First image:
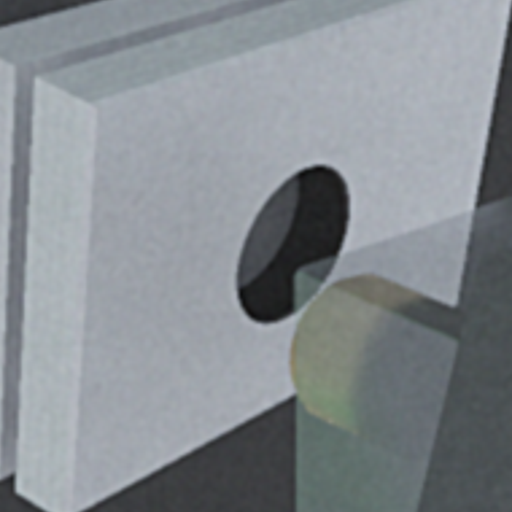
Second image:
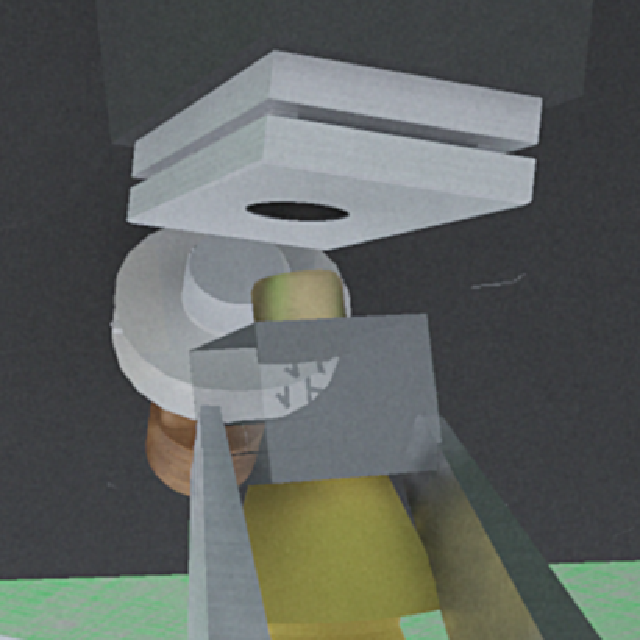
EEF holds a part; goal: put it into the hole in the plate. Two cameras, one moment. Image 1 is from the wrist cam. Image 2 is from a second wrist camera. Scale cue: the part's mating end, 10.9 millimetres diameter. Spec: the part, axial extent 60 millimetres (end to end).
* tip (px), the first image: (340, 342)
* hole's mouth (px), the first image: (295, 245)
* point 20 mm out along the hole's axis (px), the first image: (510, 355)
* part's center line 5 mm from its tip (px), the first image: (390, 364)
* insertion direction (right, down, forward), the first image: [-0.82, -0.41, 0.39]
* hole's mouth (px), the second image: (296, 211)
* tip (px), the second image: (295, 278)
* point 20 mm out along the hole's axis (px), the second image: (280, 368)
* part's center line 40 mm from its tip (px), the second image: (330, 609)
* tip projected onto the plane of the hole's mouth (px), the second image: (303, 203)
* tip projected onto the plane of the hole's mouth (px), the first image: (242, 290)
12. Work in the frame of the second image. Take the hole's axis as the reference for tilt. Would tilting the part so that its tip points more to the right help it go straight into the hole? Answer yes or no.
yes
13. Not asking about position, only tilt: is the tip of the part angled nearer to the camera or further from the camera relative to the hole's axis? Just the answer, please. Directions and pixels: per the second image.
further
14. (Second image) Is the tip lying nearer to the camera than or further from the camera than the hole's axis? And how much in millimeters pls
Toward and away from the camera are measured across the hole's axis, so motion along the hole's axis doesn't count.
nearer, 5.8 mm
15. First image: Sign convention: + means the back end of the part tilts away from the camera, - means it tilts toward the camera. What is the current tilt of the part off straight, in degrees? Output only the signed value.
-11.8
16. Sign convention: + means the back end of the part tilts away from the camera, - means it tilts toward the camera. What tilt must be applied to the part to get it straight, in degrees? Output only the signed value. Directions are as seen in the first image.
+11.8
